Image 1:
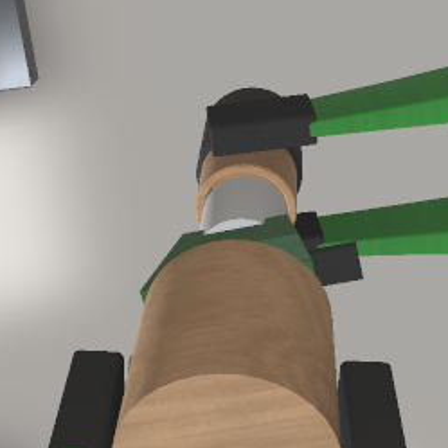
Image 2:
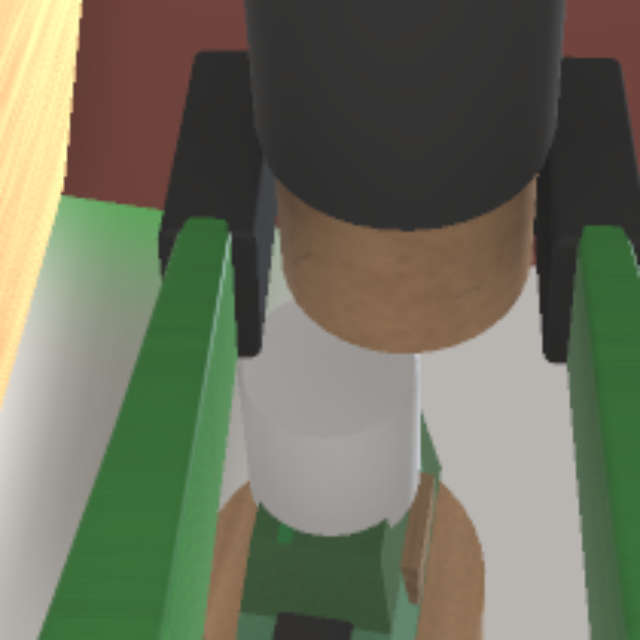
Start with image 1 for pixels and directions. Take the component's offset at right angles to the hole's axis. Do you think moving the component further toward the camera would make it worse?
Yes
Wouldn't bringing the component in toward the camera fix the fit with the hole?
No
